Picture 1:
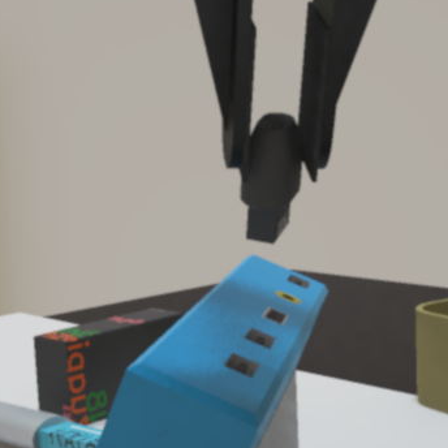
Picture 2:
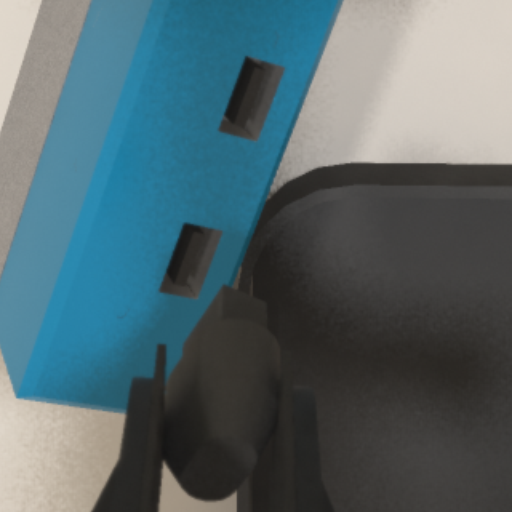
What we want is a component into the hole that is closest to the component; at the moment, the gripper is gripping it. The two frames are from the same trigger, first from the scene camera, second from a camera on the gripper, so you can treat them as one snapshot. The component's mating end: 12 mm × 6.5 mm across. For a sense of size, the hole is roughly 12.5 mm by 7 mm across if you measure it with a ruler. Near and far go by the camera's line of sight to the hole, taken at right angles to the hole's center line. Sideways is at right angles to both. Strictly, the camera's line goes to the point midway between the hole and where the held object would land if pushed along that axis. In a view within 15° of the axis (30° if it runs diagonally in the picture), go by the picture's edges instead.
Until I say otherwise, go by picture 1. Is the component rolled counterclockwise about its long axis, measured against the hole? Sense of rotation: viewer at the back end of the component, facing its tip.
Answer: no
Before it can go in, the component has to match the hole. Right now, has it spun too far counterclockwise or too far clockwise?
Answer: clockwise
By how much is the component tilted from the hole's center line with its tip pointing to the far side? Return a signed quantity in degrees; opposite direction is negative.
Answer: +17
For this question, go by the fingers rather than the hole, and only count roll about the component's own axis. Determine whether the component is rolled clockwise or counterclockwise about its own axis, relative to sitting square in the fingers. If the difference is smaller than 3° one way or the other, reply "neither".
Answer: clockwise
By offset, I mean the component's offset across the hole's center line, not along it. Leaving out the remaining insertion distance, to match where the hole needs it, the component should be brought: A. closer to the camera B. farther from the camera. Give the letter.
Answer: A
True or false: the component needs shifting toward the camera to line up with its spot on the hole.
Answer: True
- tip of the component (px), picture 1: x=267, y=231
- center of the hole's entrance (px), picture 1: x=242, y=364
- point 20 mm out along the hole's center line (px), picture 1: x=275, y=285
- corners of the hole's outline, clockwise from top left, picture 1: x=232, y=352, x=260, y=364, x=252, y=378, x=223, y=365
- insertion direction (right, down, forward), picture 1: [-0.36, 0.90, 0.23]
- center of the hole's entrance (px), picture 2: x=190, y=261
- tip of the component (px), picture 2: x=224, y=322
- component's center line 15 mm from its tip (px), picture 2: x=220, y=401
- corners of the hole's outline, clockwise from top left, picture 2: x=184, y=222, x=223, y=230, x=197, y=299, x=158, y=292
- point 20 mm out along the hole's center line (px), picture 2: x=232, y=320
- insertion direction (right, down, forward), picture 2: [-0.32, -0.37, 0.87]
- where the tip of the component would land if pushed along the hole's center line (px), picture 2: x=162, y=232
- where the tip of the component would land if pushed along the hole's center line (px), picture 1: x=219, y=349
